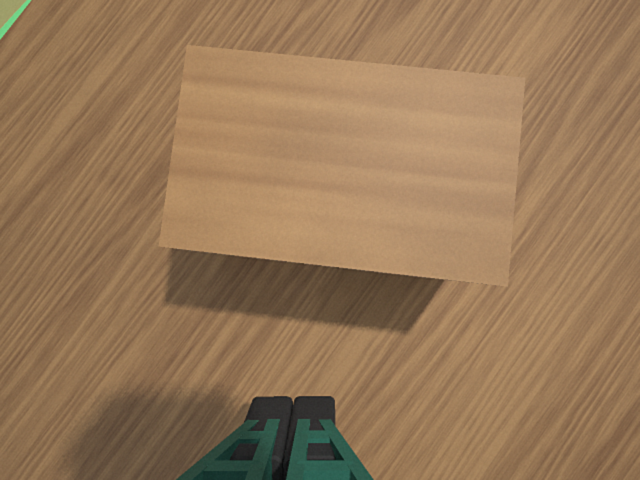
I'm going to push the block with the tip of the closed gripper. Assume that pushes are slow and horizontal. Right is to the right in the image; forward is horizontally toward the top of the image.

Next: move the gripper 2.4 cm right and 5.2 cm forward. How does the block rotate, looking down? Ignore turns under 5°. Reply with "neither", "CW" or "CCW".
CCW

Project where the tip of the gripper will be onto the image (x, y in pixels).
(385, 210)

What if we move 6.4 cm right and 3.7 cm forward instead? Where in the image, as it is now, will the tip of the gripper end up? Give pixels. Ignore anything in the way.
(544, 269)

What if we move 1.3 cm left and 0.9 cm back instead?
(242, 453)
